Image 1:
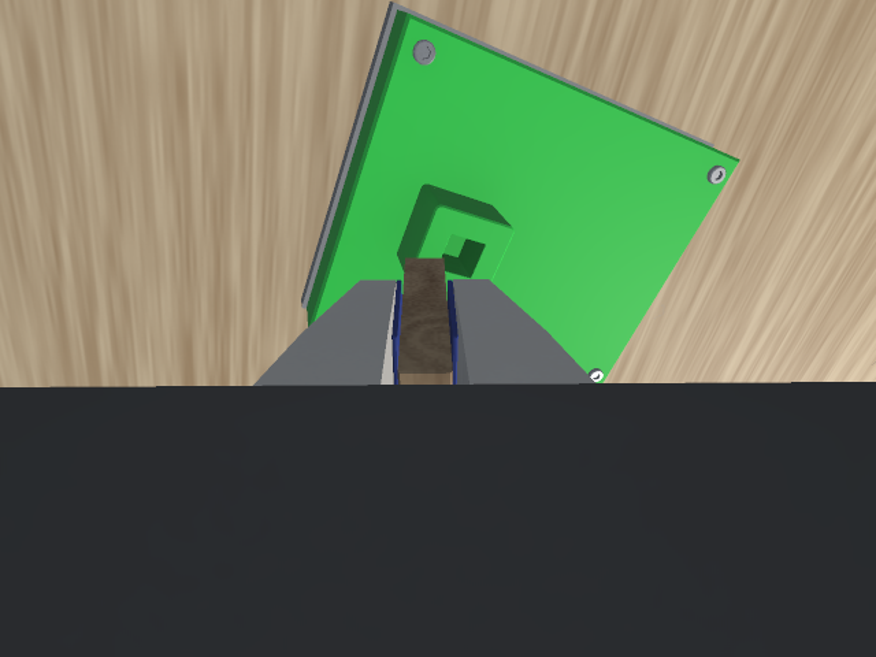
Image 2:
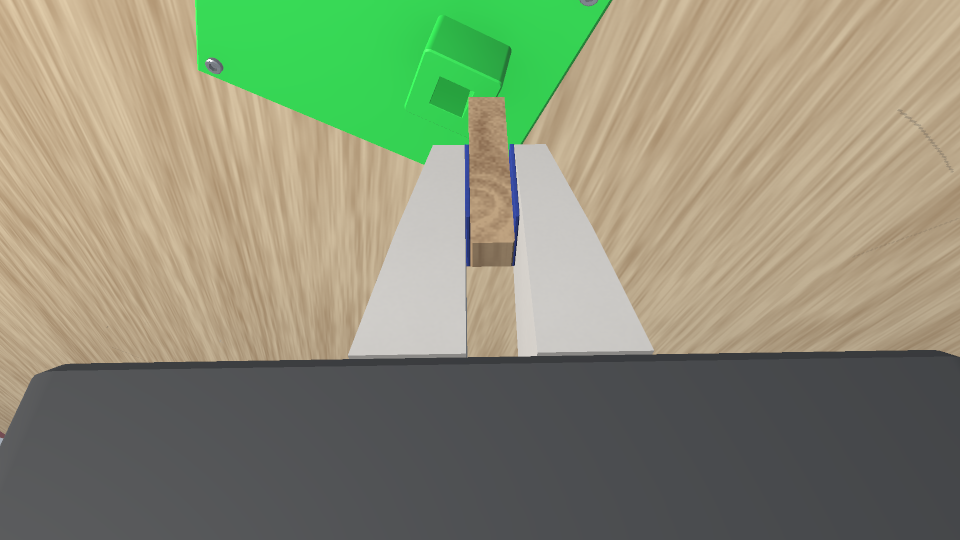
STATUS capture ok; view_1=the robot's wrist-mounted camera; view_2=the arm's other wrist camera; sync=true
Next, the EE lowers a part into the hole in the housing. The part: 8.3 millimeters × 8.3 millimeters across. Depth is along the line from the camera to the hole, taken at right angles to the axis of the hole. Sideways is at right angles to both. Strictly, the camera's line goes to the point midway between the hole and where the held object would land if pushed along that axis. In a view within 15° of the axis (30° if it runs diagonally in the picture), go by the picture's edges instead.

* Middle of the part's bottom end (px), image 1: (424, 274)
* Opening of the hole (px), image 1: (461, 256)
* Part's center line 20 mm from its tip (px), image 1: (424, 320)
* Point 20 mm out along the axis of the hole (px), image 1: (487, 298)
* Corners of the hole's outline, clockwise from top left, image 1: (451, 234), (485, 244), (470, 278), (436, 269)
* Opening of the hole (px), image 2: (451, 98)
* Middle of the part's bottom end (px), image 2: (486, 110)
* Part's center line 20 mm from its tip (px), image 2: (488, 171)
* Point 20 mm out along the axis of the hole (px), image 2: (432, 153)
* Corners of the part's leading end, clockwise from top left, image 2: (468, 96), (504, 95), (502, 124), (468, 124)
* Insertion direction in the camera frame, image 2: [0.18, -0.79, 0.59]
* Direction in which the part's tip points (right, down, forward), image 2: [-0.02, -0.81, 0.58]
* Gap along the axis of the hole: 4.7 mm
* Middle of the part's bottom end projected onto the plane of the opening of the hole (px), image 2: (489, 98)
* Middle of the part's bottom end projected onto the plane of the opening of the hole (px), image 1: (420, 265)
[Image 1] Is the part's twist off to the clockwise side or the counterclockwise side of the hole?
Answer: counterclockwise
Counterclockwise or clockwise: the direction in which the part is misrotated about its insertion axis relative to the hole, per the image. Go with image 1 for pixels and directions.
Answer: counterclockwise
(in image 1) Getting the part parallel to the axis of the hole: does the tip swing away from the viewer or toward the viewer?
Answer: Toward
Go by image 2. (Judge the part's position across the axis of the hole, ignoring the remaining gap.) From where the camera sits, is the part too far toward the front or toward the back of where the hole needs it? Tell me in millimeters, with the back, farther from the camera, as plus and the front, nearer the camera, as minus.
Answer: -3.6 mm
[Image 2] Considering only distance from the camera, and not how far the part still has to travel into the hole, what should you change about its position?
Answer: Move it farther from the camera
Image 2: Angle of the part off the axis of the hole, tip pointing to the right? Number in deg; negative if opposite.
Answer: -12
